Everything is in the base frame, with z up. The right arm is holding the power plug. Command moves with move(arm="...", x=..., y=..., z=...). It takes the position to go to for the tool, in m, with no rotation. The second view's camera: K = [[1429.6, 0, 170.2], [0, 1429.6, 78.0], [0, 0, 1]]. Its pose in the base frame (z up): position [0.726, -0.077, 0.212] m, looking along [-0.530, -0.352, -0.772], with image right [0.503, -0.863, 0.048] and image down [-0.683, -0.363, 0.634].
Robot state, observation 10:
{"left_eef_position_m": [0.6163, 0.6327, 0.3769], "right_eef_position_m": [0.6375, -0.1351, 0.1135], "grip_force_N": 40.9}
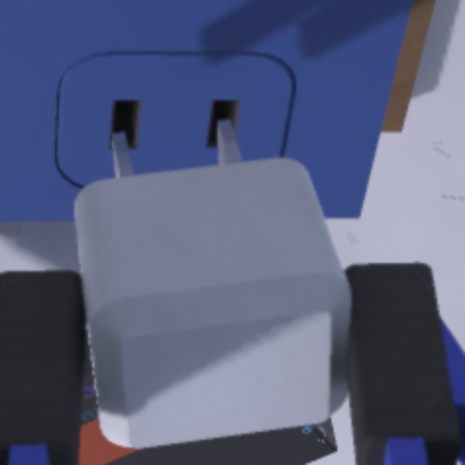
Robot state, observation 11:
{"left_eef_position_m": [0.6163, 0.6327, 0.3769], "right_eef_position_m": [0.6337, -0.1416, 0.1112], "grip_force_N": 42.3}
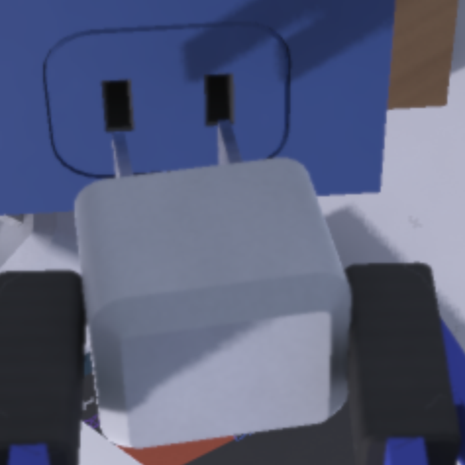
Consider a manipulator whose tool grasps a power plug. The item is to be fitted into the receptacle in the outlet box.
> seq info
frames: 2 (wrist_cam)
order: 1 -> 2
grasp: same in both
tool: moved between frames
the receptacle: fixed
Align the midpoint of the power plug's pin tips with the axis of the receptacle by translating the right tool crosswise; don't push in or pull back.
move(arm="right", x=0.6337, y=-0.1416, z=0.1112)
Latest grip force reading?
42.3 N
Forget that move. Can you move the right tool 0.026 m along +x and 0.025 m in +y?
move(arm="right", x=0.6597, y=-0.1166, z=0.1112)
